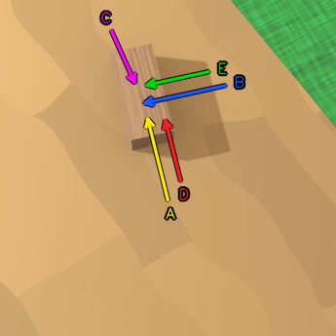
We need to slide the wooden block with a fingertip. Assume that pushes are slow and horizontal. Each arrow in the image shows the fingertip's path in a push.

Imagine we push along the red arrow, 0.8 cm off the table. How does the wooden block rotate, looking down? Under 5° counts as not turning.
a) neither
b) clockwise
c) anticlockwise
c
